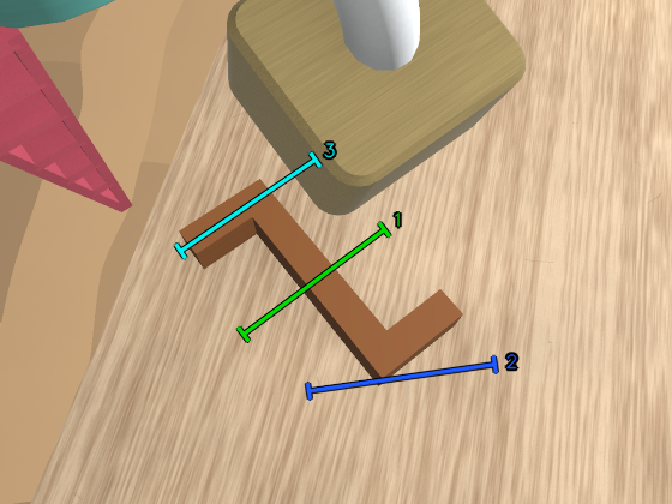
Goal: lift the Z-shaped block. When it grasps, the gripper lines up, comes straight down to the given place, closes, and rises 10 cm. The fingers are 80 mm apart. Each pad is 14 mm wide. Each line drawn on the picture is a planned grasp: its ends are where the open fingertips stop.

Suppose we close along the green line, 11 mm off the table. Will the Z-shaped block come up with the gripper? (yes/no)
yes
